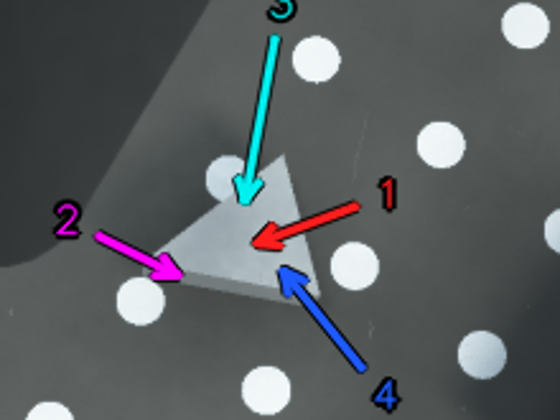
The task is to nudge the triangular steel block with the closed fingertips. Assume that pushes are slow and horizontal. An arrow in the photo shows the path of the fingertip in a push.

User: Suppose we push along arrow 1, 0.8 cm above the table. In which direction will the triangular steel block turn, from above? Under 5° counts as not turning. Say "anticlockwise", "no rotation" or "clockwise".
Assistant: no rotation
